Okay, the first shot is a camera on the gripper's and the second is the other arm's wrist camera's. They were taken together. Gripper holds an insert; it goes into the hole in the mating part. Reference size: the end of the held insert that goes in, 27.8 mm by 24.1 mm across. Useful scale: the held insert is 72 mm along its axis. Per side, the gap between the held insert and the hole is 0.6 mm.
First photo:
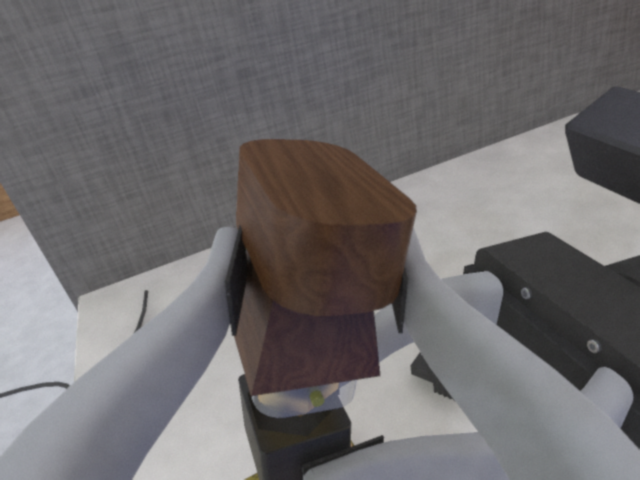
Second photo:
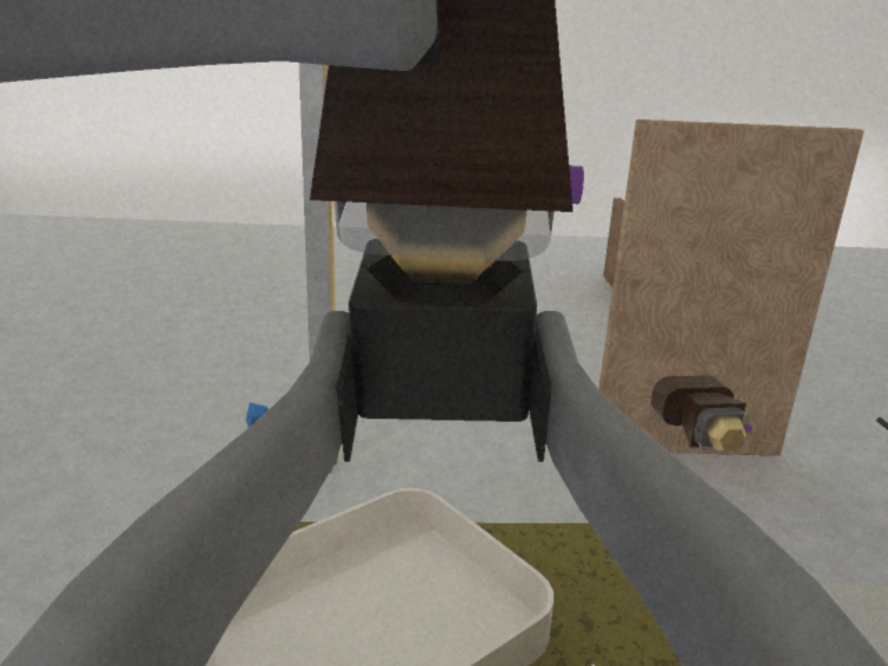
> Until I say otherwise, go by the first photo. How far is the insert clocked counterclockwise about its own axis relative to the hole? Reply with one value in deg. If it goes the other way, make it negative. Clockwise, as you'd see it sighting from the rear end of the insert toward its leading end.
-1
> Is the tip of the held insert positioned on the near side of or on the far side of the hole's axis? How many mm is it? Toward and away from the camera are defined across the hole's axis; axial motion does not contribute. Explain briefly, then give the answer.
The first photo: leading end at x=291, y=392, hole at x=291, y=399
The second photo: leading end at x=444, y=256, hole at x=444, y=269
Let g be the gap along the axis, d the offset away from the first photo's camera, and s the offset to the right in the first photo
s ≈ 0.0 mm
In the first photo it looks 1.9 mm out along the axis: 0.66 g + 0.75 d = 1.9
In the second photo it looks 2.5 mm out along the axis: 0.9 g - 0.13 d - 0.42 s = 2.5
Solving: g = 2.8 mm, d = 0.1 mm
Answer: Far side, 0.1 mm
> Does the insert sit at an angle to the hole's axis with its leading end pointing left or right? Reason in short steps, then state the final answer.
Leading end at x=291, y=392
50 mm back along its center line: x=309, y=251
If it were straight, that would be at x=283, y=257
The difference has a component of 26.1 px right
At about 3.83 px/mm, that's 26.1 / 3.83 = 6.8 mm
Its rear end leans asin(6.8 / 50) = 8° that way, so its leading end points left
Answer: Left
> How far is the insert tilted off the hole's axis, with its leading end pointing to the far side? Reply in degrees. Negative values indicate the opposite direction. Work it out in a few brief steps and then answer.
Leading end at x=291, y=392
50 mm back along its center line: x=309, y=251
If it were straight, that would be at x=283, y=257
The difference has a component of 6.3 px to the far side
At about 2.05 px/mm, that's 6.3 / 2.05 = 3.1 mm
Its rear end leans asin(3.1 / 50) = 4° that way, so its leading end points to the near side
Answer: -4
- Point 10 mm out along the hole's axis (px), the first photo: x=290, y=376
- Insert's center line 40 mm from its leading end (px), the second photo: x=450, y=23
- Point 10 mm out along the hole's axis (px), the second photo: x=444, y=218
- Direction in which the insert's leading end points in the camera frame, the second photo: [-0.02, 0.76, 0.65]
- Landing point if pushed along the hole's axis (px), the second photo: x=444, y=269
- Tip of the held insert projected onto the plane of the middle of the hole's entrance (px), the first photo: x=291, y=398
